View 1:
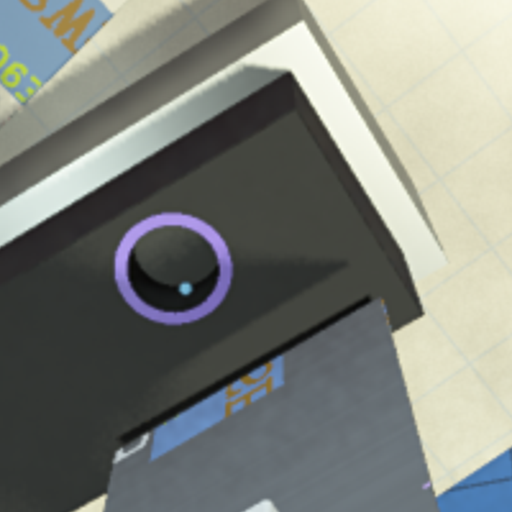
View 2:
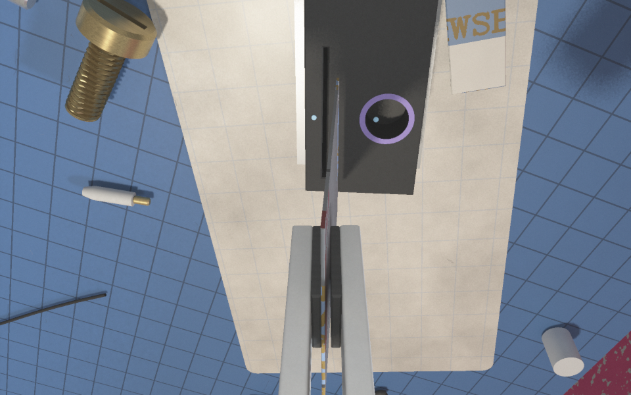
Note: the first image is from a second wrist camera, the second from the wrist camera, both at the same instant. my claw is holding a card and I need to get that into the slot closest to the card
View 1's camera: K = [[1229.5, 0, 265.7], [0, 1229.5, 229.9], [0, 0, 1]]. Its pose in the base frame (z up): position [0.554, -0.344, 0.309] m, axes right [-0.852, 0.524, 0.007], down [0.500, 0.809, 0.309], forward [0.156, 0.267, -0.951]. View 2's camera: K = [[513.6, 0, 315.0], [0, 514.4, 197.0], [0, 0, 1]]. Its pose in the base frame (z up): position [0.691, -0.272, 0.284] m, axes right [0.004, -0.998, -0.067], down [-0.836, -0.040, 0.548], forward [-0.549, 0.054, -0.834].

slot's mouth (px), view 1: (243, 373)
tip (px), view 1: (247, 377)
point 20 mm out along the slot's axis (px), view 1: (242, 422)
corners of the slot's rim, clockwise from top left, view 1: (121, 437), (365, 298), (370, 306), (126, 444)
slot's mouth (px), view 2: (324, 117)
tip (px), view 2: (337, 148)
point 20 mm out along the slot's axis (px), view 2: (321, 140)
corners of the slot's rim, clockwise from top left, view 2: (323, 49), (328, 49), (326, 176), (321, 176)
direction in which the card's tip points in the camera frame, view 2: [0.07, -0.55, 0.83]
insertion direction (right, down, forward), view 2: [0.07, -0.55, 0.83]
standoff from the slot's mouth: 17.0 mm
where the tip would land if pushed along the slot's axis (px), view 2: (338, 128)
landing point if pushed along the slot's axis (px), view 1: (247, 338)
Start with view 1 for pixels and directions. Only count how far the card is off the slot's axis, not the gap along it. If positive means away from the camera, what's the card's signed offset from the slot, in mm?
-7.0 mm
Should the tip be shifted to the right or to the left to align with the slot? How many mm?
left, 0.6 mm
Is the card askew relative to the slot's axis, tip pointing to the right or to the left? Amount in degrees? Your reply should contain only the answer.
0°
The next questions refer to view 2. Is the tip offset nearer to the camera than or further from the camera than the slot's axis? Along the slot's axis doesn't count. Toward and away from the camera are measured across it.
further
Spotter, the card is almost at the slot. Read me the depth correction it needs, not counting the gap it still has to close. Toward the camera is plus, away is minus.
+3.9 mm
